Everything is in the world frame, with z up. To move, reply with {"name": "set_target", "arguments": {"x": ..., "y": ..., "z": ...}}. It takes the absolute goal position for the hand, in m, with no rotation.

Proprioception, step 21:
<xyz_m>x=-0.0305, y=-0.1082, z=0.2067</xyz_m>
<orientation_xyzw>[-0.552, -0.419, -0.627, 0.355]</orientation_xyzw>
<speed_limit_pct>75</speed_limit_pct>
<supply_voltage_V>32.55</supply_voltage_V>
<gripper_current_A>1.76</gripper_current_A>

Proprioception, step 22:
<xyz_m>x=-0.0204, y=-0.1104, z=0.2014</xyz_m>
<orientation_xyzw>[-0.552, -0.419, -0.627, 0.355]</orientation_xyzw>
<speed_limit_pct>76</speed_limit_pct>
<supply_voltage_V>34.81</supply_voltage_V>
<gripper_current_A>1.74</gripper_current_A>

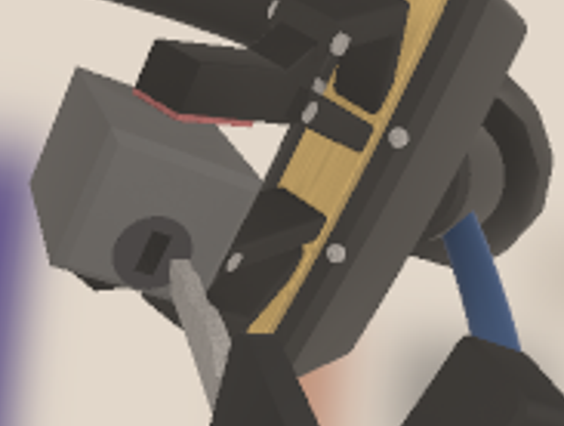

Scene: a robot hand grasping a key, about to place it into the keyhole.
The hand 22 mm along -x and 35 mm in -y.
{"name": "set_target", "arguments": {"x": -0.0424, "y": -0.1454, "z": 0.2014}}
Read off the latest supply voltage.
34.81 V
